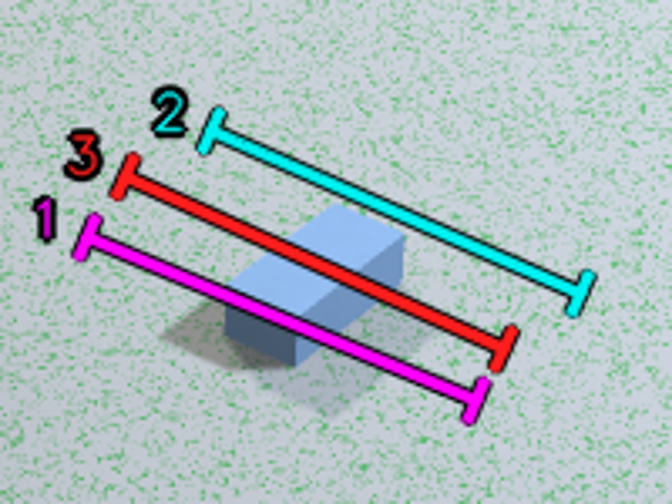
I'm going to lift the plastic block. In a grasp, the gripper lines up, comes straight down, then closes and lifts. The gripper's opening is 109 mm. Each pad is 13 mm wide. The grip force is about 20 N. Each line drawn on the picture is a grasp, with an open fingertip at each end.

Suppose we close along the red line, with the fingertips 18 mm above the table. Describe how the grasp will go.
The fingers miss it, and close on air.
